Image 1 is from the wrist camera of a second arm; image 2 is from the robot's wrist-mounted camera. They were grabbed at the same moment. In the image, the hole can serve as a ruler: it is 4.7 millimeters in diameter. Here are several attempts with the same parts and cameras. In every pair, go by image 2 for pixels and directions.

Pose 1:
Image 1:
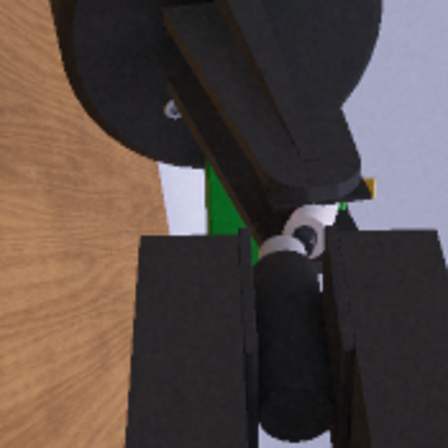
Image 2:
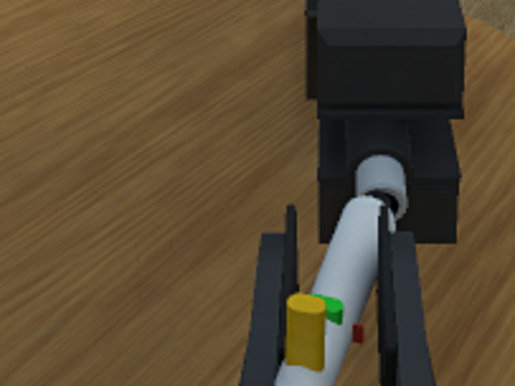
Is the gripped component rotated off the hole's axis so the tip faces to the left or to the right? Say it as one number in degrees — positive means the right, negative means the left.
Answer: 14

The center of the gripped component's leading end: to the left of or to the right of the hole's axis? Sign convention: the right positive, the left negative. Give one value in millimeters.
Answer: -1
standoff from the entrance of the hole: 3 mm

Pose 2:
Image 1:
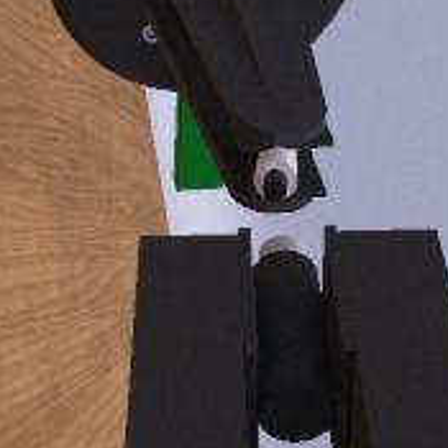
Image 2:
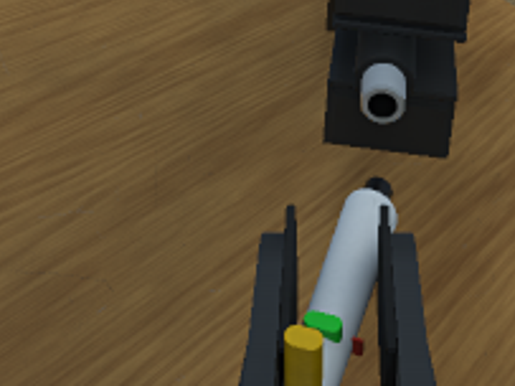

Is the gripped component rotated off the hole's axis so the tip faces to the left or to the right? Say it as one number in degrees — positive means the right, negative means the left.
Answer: 11

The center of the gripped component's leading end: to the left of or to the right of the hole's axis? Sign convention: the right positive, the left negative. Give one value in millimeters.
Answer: 0
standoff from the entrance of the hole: 18 mm

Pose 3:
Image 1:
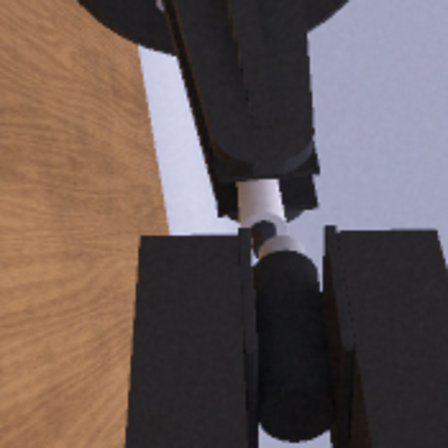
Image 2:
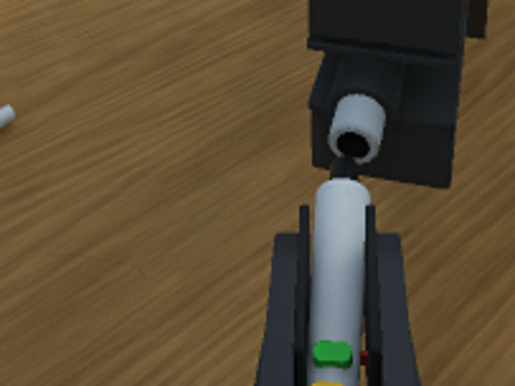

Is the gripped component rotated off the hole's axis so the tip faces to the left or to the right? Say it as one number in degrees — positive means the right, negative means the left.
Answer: -9

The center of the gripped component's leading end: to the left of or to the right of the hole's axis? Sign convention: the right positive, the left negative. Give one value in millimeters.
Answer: 0
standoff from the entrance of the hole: 2 mm

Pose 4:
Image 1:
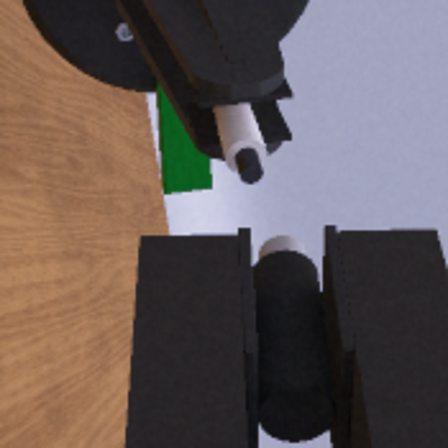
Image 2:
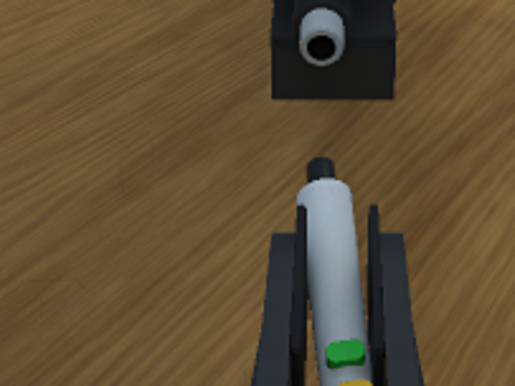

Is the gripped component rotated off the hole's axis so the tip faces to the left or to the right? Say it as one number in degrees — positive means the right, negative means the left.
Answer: -7

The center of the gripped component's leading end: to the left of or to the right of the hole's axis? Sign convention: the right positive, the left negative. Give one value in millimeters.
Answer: 0
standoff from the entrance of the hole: 23 mm
